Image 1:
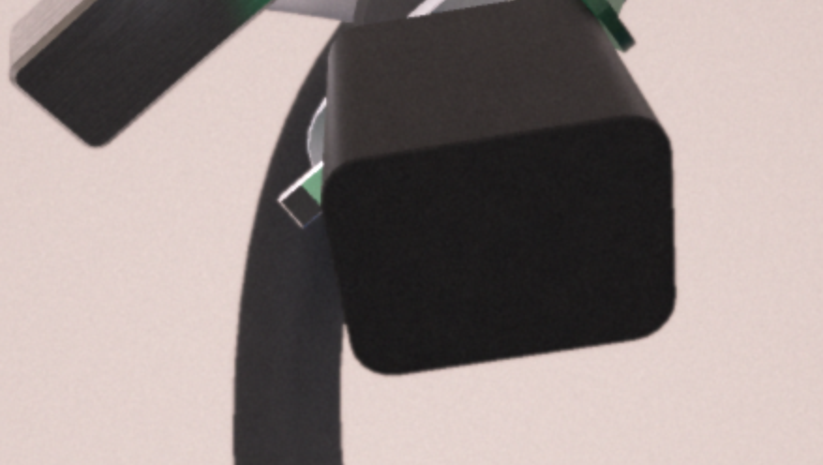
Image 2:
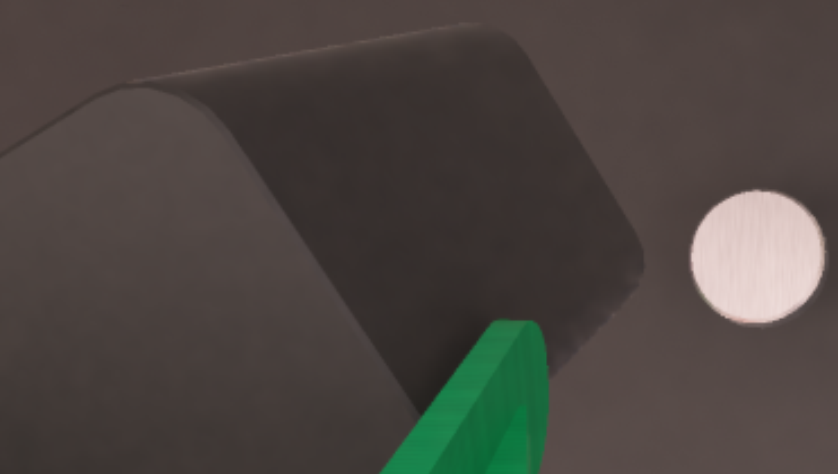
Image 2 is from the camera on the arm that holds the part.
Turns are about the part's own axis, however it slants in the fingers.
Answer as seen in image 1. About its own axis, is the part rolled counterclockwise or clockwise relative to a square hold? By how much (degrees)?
31.3° clockwise
